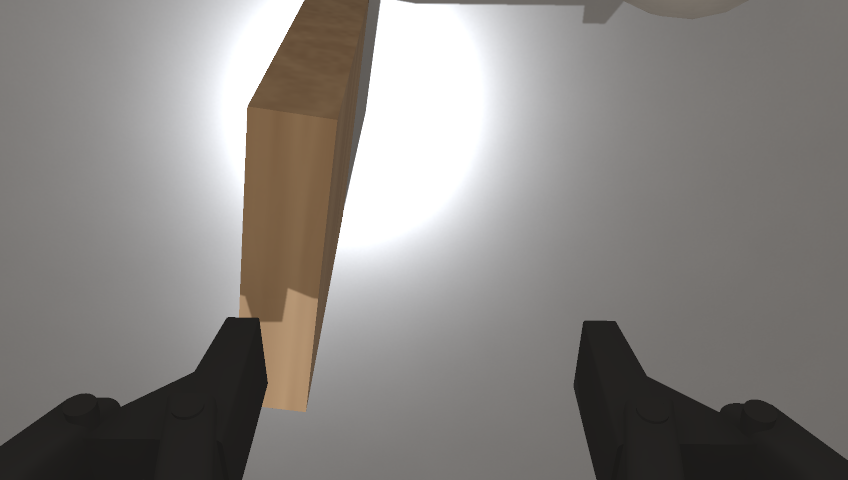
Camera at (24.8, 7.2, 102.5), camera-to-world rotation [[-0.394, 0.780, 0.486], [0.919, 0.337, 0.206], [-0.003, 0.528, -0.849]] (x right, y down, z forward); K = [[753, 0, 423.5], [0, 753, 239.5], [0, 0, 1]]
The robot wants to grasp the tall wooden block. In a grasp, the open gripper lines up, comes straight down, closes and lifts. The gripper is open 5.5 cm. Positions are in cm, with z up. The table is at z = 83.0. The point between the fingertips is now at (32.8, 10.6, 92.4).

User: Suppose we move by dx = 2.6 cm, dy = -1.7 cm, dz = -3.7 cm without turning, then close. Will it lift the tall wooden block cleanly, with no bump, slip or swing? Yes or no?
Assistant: Yes
